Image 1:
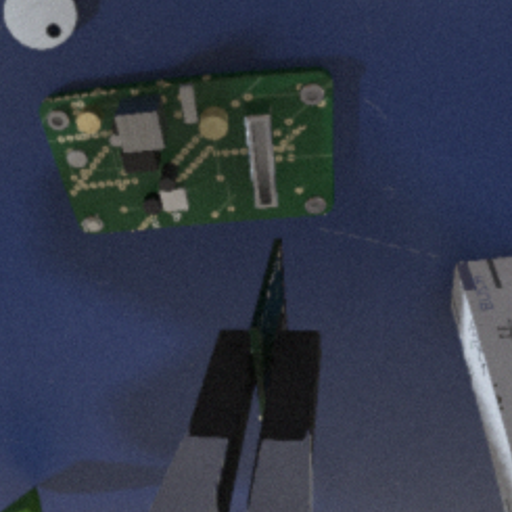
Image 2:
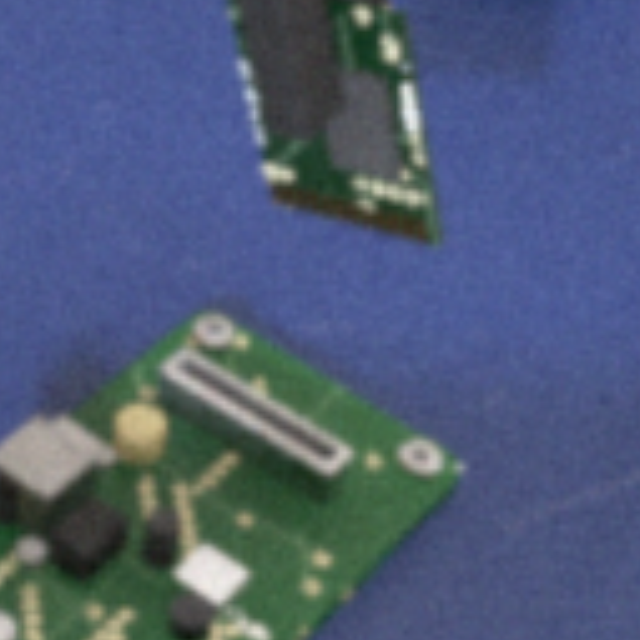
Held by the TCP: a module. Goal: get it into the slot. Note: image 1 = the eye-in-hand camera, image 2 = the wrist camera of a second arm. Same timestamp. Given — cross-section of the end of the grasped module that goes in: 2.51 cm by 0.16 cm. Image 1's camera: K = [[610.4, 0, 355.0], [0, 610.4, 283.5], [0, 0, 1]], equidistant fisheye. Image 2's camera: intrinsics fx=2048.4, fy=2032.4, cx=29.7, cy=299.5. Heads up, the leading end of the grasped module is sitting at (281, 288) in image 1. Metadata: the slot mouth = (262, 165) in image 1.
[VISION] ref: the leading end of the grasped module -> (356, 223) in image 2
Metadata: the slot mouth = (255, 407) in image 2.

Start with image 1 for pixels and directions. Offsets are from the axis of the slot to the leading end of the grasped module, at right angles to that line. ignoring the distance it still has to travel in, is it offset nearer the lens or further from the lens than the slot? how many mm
further from the lens, 6.8 mm
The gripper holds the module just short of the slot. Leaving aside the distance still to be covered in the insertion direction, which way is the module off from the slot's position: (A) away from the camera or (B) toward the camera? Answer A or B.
A
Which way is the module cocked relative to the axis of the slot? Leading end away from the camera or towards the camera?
Away
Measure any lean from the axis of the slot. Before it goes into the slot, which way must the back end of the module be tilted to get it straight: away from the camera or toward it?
The back end must be tilted 17° away from the camera.
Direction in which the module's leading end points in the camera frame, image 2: [0.25, 0.77, 0.58]
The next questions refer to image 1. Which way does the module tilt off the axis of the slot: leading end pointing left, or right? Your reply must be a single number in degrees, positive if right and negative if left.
+8
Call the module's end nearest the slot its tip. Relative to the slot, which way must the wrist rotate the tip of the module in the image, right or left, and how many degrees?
Left, 8 degrees
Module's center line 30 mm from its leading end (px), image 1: (263, 375)
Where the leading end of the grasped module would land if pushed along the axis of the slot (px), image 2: (311, 420)
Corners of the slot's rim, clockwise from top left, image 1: (251, 122), (264, 121), (272, 204), (260, 205)
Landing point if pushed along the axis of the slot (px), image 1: (277, 185)
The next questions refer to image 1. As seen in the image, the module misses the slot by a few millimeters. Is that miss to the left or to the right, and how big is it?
To the right, 3.9 mm
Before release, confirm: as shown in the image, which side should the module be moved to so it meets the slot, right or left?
Left
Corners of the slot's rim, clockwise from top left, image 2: (172, 366), (186, 355), (341, 450), (328, 463)
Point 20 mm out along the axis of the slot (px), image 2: (276, 303)
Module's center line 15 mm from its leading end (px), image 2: (337, 125)
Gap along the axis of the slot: 36.3 mm
